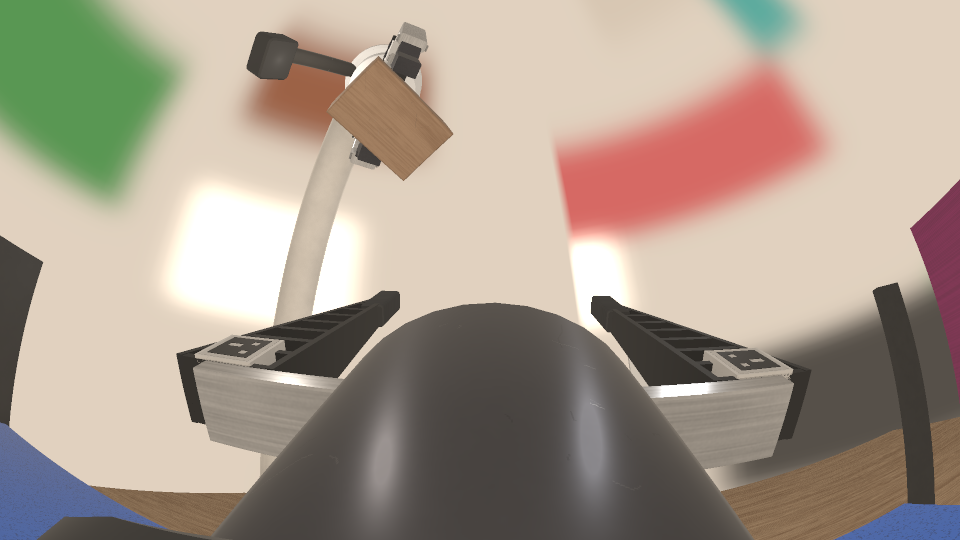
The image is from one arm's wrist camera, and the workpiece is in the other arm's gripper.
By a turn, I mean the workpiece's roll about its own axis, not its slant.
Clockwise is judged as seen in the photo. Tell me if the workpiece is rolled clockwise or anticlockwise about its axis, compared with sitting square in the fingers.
Clockwise

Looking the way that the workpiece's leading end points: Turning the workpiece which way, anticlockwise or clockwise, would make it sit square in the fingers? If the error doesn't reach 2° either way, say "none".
Clockwise

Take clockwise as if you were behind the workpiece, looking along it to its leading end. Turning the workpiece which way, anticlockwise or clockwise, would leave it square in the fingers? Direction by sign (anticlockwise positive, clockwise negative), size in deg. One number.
-24
